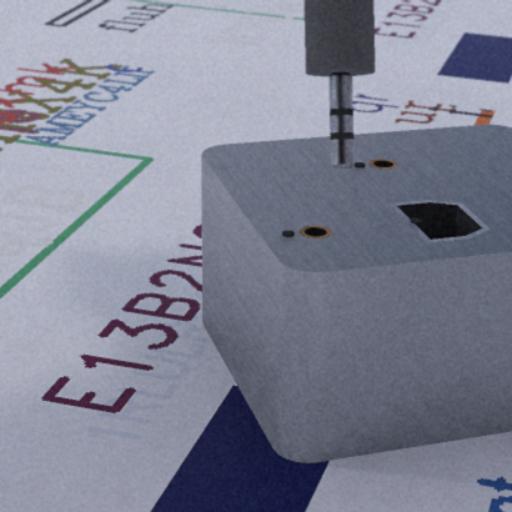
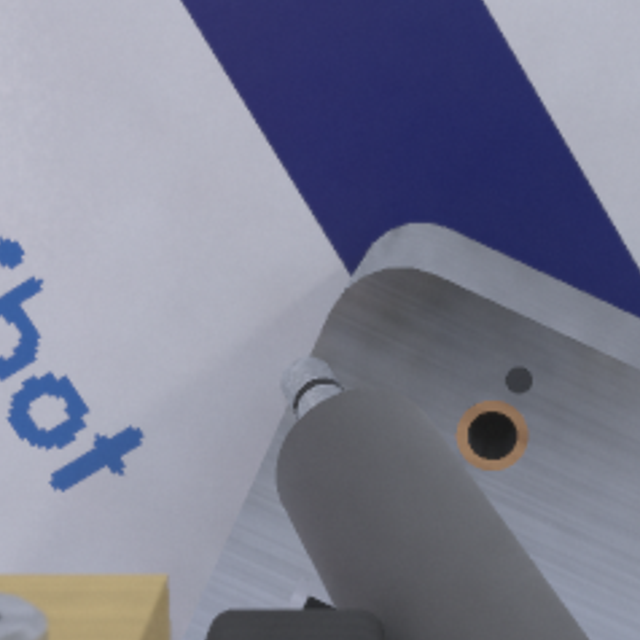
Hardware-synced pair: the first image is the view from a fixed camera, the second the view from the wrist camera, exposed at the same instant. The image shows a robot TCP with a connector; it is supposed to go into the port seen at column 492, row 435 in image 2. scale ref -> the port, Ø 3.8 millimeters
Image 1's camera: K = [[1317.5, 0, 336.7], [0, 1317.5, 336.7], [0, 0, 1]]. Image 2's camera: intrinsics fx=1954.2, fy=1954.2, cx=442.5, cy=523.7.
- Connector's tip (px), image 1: [342, 168]
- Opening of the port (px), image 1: [315, 232]
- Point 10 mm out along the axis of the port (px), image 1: [318, 174]
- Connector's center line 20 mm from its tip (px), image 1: [339, 31]
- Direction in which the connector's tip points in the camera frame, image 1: [0.02, 1.00, 0.09]
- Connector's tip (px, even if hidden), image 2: [304, 378]
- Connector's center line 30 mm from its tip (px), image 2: [437, 593]
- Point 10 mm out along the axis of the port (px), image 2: [491, 464]
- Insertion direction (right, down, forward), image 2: [0.03, -0.24, 0.97]
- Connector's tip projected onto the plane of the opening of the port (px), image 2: [326, 340]
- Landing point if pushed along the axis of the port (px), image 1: [337, 268]

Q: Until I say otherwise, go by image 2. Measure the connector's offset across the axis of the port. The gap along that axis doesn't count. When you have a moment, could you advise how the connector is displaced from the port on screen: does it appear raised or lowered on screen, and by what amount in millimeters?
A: Raised, 7.1 mm

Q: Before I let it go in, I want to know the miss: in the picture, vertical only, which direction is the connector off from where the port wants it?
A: Up

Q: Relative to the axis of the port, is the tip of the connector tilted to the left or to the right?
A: Left

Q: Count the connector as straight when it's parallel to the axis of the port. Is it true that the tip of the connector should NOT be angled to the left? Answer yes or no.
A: yes

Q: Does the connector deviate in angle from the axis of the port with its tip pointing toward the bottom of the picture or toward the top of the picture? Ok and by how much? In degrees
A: Up, 13.1°

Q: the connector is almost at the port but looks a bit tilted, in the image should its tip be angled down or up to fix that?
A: its tip should be angled down.

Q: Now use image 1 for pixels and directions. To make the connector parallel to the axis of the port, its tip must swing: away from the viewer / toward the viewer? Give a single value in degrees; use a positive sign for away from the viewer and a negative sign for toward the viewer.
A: 22.9

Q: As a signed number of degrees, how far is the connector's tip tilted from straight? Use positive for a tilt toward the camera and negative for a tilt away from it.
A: +22.9°

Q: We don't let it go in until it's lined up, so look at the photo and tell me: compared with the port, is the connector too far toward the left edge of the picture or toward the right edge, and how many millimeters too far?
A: Toward the right edge, 3.7 mm

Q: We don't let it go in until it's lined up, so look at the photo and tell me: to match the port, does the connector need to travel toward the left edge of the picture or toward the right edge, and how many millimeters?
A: Toward the left edge, 3.7 mm
